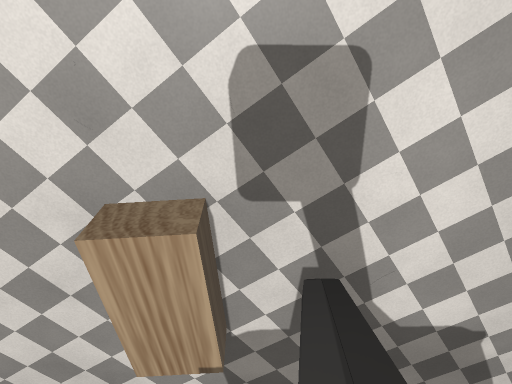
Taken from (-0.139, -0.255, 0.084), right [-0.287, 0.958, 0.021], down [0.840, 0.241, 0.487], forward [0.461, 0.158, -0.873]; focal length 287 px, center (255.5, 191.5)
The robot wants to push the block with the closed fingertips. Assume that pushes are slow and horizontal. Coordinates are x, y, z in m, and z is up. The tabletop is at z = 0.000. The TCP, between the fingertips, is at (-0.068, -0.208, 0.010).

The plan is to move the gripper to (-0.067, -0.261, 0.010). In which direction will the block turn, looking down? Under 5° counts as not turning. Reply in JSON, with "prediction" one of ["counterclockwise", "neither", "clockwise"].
{"prediction": "counterclockwise"}

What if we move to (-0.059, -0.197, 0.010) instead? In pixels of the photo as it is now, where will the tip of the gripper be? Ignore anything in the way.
(338, 308)
